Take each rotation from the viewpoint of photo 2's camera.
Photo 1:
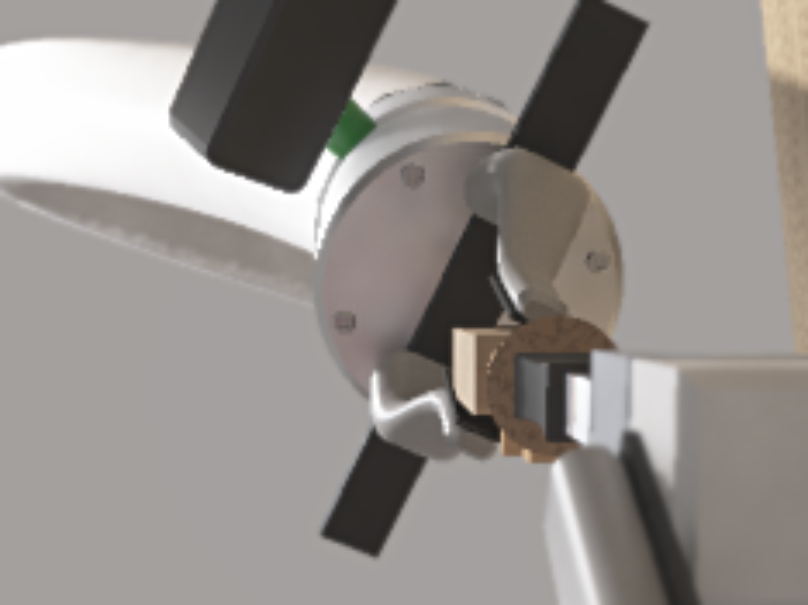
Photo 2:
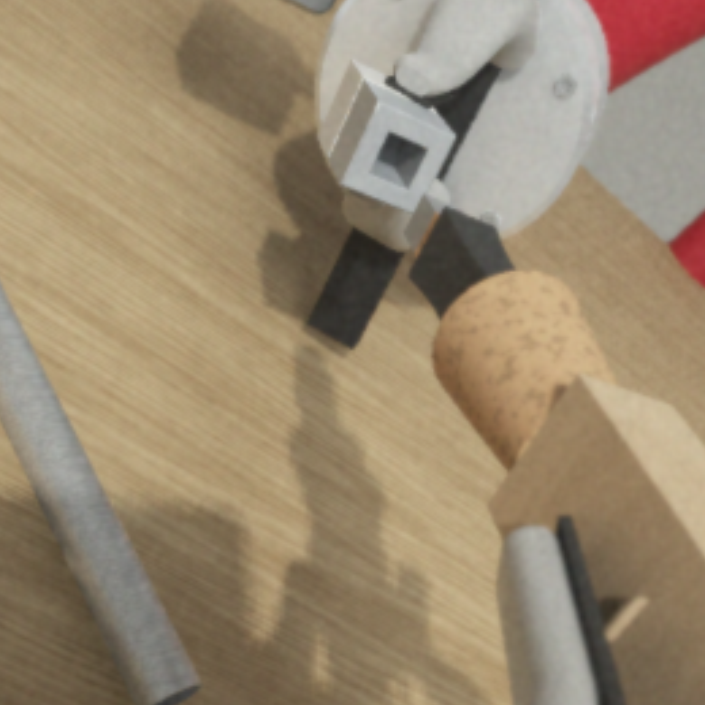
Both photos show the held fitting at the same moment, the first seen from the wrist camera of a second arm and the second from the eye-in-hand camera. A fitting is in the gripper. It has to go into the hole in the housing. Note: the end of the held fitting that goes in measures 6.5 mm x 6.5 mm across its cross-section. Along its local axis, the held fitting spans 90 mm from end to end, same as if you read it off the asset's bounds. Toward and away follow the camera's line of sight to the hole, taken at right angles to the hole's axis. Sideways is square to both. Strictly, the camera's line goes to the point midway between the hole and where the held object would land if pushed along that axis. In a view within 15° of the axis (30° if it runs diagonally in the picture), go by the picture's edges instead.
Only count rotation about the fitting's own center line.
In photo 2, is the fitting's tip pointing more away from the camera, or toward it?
away

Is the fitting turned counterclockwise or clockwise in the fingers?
clockwise
